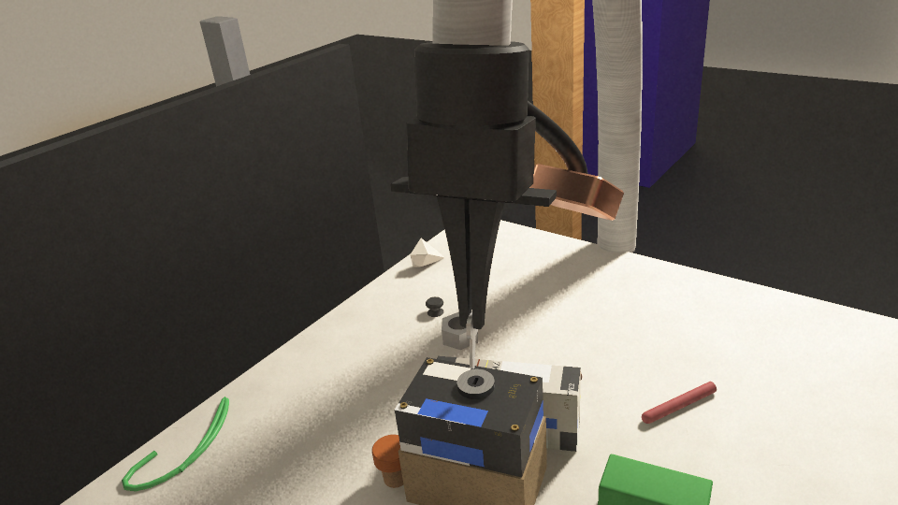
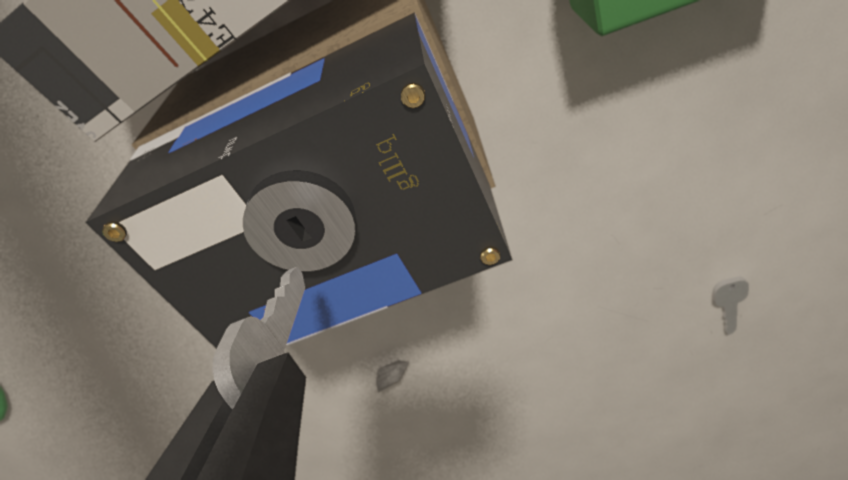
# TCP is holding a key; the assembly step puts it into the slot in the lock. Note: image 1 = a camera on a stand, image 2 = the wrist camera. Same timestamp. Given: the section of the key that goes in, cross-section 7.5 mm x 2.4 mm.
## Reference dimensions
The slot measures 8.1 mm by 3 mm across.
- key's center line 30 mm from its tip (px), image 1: [472, 333]
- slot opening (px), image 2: [299, 229]
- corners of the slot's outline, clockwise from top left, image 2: [286, 219], [295, 215], [312, 237], [302, 241]
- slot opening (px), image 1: [475, 381]
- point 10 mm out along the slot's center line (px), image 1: [474, 371]
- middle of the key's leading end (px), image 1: [472, 368]

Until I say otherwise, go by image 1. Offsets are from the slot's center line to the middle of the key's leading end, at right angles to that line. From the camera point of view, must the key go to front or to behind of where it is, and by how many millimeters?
To behind, 2 mm
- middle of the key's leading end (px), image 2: [295, 271]

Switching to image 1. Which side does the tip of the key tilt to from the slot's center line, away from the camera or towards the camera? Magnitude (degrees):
towards, 9 degrees

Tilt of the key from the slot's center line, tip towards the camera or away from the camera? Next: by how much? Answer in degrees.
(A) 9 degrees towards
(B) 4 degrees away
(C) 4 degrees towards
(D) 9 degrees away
A

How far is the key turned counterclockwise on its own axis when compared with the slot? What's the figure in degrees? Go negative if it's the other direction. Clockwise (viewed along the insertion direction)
0
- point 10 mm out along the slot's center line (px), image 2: [294, 252]
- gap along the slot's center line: 0.015 m
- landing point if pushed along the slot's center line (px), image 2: [301, 235]

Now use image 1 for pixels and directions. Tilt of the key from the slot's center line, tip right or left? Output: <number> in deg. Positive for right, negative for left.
-4
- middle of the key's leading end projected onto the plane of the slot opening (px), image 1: [474, 382]
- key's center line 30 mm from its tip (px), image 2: [266, 348]

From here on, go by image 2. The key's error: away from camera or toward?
Away from the camera.

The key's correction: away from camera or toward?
Toward the camera.
